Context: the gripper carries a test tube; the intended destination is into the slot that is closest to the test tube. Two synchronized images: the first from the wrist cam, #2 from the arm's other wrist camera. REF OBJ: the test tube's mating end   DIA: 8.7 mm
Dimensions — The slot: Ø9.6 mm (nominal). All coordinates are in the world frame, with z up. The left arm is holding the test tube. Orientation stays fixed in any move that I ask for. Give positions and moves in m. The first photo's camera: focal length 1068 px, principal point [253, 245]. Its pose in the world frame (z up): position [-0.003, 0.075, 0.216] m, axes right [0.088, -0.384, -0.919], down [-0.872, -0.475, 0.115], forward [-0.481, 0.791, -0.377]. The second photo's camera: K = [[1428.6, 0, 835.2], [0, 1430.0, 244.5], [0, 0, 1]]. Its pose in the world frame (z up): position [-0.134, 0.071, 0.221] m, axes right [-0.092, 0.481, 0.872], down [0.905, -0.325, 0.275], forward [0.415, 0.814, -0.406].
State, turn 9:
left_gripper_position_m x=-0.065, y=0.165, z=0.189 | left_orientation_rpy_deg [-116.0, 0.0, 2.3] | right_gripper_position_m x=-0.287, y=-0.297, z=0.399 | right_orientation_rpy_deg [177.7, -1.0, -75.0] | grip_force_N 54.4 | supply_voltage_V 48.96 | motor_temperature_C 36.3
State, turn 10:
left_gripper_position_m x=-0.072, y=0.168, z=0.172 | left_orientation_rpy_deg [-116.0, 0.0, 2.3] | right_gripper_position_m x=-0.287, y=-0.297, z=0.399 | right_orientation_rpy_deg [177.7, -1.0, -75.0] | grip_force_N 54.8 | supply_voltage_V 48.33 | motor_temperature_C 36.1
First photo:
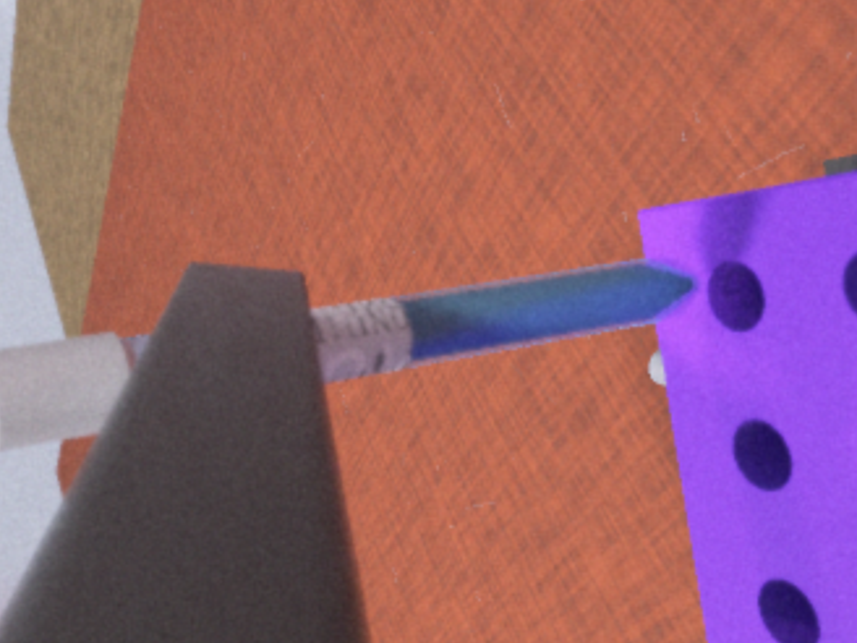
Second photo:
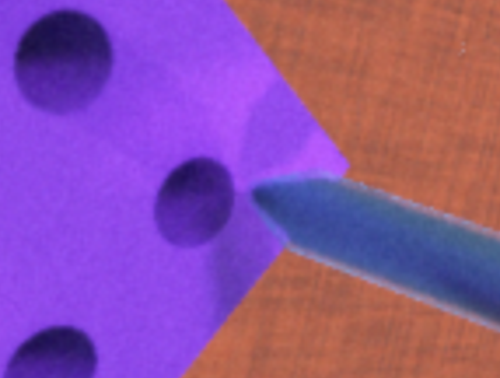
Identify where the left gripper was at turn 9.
x=-0.065, y=0.165, z=0.189
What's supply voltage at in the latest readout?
48.33 V
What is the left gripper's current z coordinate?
0.172 m
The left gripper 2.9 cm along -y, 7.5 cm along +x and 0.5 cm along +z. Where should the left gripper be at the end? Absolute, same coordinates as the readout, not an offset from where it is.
x=0.003, y=0.139, z=0.177
